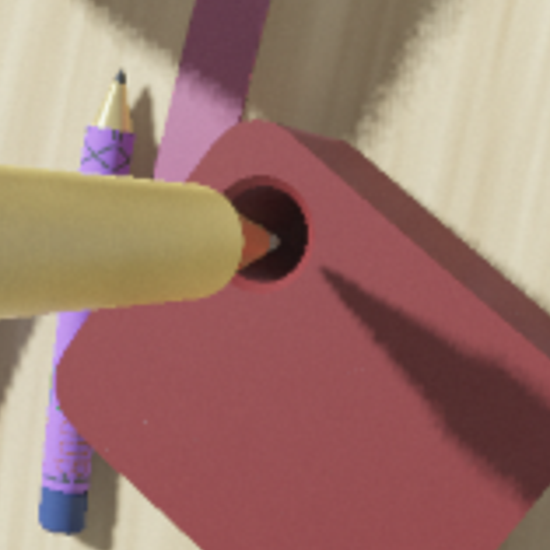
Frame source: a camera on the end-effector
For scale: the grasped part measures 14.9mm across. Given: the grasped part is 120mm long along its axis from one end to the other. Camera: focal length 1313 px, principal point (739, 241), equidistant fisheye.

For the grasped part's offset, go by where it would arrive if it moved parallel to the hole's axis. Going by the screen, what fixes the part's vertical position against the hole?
Bring it higher
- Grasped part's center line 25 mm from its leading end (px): (212, 241)
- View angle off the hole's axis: 21 degrees
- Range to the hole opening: 21.4 cm
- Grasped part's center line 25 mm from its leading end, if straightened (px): (212, 241)
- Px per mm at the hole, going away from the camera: 5.7
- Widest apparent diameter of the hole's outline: 98 px
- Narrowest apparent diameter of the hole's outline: 89 px
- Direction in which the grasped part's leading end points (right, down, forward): [0.00, 0.00, 1.00]

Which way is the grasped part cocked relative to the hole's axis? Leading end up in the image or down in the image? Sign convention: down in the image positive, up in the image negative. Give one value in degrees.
0
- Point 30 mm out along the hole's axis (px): (184, 233)
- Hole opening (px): (259, 234)
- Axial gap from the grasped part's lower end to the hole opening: 7.4 mm

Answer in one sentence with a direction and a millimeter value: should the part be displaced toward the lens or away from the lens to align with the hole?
It should be displaced 5.3 mm away from the lens.
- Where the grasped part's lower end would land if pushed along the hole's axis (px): (290, 241)
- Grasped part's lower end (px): (274, 241)
